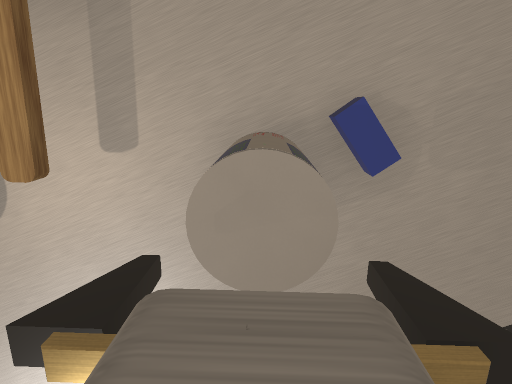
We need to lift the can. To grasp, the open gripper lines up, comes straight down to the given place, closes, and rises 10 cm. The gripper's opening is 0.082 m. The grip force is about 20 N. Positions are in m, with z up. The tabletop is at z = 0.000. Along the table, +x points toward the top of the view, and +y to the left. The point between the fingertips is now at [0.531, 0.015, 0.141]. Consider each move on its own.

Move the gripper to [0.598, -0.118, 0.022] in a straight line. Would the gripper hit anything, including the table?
Yes.

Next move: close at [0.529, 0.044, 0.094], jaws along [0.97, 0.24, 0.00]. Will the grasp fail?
Yes

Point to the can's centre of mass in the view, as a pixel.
[262, 195]

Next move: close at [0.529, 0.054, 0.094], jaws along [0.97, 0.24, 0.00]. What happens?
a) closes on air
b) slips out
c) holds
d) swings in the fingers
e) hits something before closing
b

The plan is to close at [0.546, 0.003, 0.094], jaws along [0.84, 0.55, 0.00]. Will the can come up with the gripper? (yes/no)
yes

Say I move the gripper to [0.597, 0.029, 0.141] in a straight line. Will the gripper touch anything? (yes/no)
no

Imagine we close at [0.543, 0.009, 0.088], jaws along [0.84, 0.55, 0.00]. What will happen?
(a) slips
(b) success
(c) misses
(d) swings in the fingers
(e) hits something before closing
b

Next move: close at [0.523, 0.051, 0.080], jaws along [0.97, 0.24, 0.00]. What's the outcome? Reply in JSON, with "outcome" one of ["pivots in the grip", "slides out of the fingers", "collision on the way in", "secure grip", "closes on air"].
{"outcome": "slides out of the fingers"}

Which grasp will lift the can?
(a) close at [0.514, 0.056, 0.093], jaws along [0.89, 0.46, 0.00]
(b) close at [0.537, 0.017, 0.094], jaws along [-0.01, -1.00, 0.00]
(b)

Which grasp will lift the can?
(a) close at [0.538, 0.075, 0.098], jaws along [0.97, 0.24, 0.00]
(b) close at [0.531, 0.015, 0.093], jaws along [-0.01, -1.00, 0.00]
(b)

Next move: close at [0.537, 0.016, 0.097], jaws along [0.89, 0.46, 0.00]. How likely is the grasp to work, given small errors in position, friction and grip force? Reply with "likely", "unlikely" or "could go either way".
likely

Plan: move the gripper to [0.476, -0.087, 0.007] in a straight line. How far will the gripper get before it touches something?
About 0.042 m

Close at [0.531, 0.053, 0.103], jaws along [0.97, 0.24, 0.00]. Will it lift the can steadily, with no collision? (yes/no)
no

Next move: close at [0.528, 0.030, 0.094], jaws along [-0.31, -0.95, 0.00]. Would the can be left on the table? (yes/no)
yes

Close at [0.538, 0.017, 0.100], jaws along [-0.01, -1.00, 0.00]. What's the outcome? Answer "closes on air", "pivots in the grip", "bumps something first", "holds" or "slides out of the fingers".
holds

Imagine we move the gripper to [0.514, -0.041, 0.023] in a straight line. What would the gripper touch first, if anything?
The can
